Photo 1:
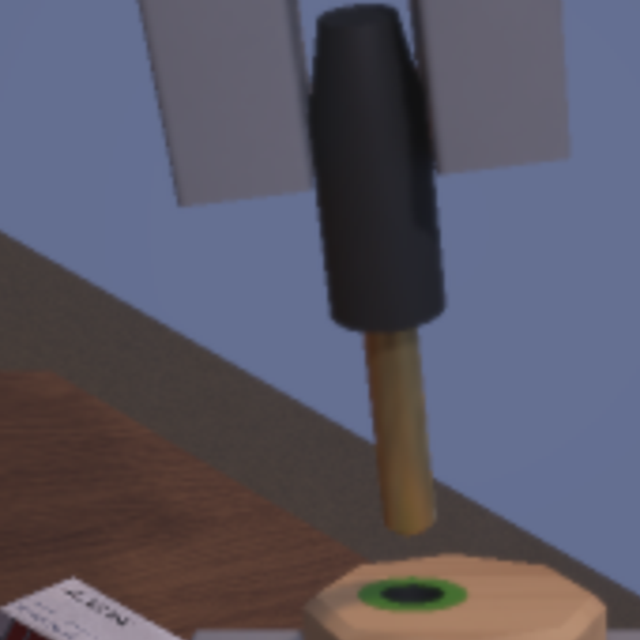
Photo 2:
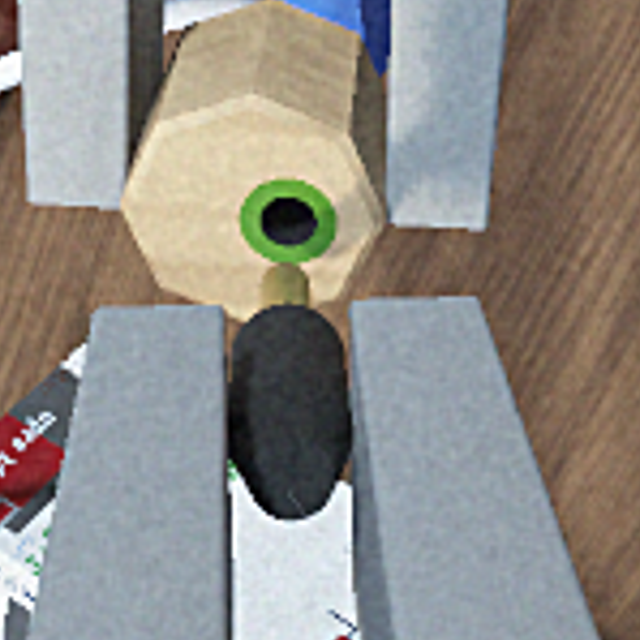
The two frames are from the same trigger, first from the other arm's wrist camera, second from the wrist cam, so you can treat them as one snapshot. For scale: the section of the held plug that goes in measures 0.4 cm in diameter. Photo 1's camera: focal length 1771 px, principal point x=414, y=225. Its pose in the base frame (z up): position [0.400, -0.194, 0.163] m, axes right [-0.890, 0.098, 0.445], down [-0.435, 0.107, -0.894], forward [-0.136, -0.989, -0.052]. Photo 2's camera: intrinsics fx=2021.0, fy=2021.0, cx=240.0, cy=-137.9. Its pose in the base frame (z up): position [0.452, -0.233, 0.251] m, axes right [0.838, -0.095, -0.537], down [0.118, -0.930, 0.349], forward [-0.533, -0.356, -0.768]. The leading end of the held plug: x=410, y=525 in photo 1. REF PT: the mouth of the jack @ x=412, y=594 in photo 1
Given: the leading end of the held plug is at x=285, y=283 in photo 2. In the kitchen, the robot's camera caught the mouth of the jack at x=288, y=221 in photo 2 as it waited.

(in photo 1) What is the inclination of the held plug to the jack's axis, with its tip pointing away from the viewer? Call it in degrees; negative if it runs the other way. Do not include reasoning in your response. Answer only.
+16
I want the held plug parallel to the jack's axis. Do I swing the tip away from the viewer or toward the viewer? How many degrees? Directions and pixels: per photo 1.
16° toward
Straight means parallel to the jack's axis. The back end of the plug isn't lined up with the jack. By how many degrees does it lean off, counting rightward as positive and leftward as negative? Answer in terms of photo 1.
-5°
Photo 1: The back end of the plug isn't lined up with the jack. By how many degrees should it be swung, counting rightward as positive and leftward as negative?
+5°
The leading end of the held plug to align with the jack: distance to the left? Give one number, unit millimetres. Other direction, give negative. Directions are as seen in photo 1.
0
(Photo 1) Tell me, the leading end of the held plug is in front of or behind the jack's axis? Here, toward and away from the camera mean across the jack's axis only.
Behind
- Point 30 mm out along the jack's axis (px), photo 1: x=412, y=186
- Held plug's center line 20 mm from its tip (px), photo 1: x=385, y=282
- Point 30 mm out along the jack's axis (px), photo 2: x=251, y=453
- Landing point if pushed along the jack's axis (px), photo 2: x=289, y=255
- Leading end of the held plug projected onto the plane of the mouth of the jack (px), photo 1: x=410, y=581
